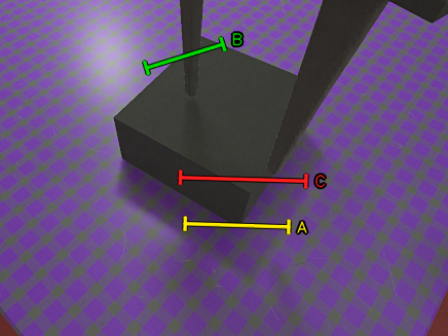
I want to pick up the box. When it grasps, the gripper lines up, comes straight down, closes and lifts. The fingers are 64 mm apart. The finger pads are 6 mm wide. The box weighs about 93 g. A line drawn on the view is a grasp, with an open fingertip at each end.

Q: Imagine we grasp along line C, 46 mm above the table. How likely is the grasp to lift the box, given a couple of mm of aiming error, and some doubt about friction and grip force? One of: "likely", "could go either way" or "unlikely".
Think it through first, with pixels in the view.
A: Open fingertips: [180, 177] and [306, 181]
Way in: clear.
Between the pads: nothing. They close 4 mm short of it.
Answer: unlikely
